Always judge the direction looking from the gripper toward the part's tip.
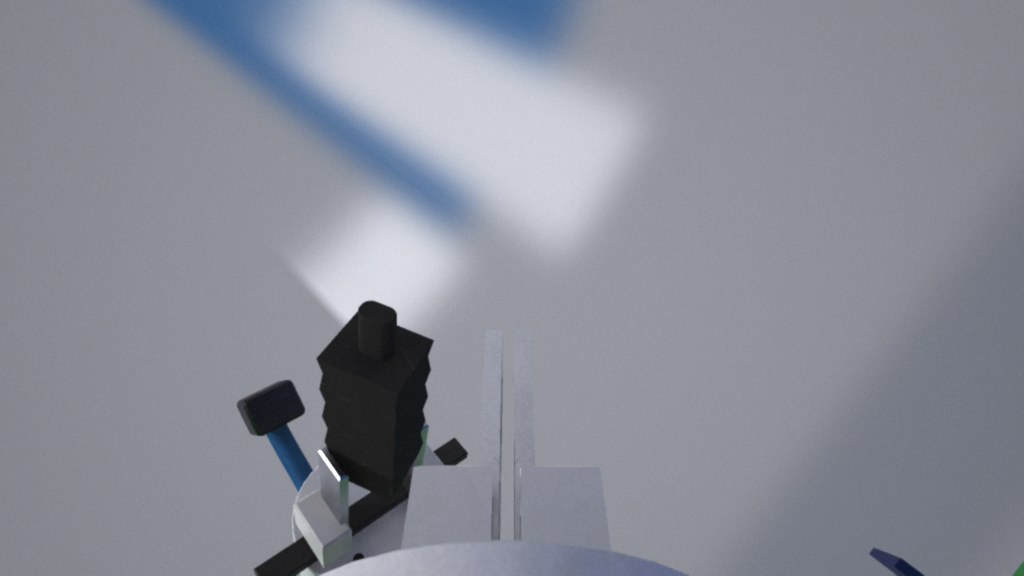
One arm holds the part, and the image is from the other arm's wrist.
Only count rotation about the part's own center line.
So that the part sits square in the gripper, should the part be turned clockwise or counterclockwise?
Counterclockwise
